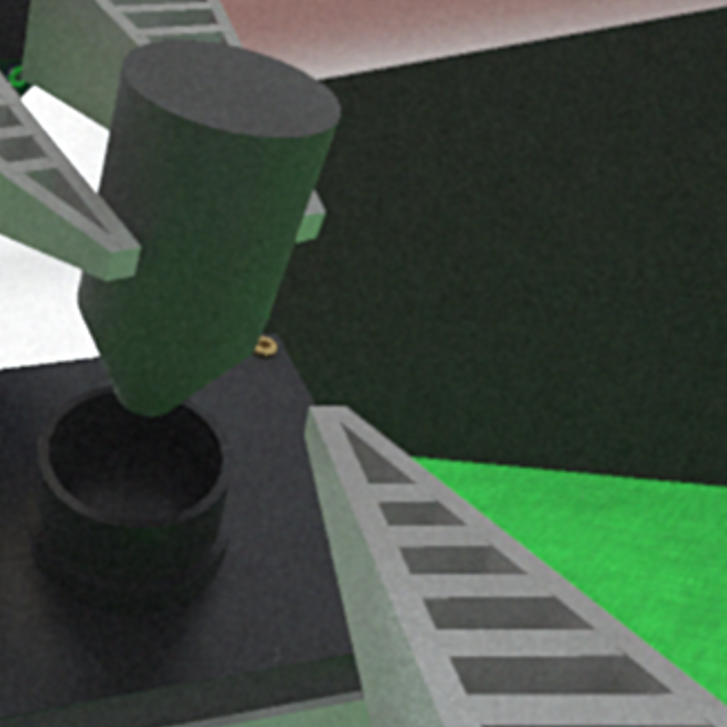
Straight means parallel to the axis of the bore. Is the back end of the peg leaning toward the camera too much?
No
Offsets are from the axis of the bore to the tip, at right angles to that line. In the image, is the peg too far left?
No
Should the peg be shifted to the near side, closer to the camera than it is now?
No
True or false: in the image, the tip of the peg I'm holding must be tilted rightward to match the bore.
True
